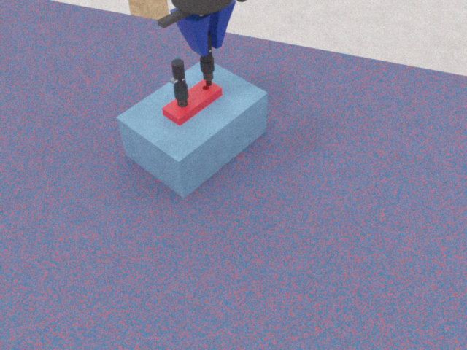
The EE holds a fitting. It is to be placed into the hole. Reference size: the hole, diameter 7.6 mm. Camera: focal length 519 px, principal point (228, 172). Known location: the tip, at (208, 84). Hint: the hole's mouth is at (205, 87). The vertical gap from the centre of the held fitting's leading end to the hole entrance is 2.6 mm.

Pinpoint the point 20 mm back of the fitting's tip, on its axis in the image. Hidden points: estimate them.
(207, 69)
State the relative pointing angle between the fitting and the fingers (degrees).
0
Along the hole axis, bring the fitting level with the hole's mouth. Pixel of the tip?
(209, 86)
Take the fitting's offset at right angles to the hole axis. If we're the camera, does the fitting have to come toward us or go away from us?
toward us
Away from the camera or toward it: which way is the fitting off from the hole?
away
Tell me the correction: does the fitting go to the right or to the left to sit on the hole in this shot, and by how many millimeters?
To the left, 3.6 millimeters
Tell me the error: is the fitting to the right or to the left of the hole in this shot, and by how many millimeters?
To the right, 3.6 millimeters
